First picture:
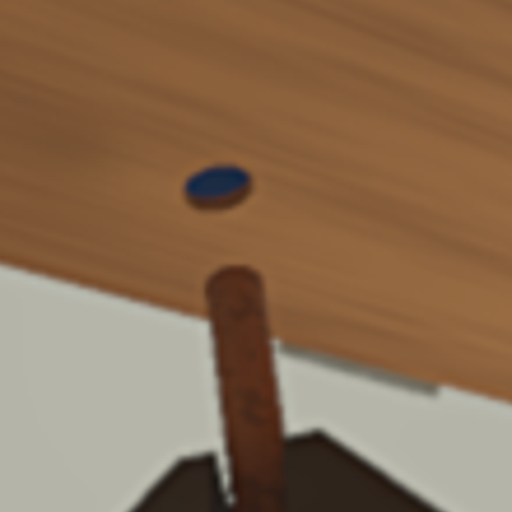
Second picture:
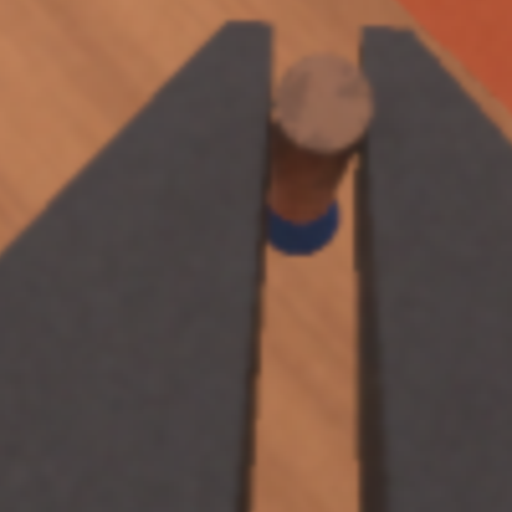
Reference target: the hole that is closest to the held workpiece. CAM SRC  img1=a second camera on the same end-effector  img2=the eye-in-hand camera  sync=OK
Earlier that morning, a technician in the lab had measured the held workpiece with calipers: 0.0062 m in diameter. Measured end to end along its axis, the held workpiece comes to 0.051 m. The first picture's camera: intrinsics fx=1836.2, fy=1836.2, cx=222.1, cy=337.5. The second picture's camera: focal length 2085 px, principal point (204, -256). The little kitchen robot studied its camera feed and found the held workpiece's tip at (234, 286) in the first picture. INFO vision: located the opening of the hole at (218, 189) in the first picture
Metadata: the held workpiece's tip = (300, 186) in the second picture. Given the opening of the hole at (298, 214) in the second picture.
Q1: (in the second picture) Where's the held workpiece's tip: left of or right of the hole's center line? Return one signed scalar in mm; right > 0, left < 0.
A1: 0.2
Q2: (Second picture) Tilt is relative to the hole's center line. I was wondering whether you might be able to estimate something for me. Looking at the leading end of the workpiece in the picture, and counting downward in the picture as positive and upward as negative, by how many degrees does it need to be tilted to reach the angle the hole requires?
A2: +9.6°
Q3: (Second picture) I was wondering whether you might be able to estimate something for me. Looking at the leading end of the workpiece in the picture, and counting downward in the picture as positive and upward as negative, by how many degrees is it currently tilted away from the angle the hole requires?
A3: -9.6°
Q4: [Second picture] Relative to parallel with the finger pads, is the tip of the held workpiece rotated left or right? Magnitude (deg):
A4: 1.4° left
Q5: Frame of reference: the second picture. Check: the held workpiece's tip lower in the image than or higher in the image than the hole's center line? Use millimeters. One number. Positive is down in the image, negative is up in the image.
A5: 1.2
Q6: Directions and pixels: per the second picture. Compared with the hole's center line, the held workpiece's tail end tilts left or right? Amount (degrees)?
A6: 1.6° right
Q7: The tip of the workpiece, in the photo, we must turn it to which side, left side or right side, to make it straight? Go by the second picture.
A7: right
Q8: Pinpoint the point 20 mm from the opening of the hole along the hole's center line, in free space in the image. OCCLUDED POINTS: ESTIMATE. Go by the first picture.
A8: (248, 341)
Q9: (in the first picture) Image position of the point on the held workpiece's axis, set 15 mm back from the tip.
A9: (249, 395)
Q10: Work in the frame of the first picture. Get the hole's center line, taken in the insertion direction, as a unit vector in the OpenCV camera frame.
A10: [-0.15, -0.82, 0.56]
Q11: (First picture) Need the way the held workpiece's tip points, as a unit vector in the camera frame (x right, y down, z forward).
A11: [-0.09, -0.73, 0.68]
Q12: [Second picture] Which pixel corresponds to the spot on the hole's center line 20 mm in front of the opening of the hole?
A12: (297, 152)
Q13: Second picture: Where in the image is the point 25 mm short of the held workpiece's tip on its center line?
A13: (310, 151)
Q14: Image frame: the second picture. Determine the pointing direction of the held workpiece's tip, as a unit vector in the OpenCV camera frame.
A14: [0.01, 0.31, 0.95]
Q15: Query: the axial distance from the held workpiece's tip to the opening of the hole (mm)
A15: 13.8
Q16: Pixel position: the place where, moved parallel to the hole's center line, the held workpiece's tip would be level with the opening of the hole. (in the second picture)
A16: (300, 227)
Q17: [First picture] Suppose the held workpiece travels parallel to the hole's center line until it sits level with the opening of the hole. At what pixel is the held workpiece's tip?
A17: (214, 182)
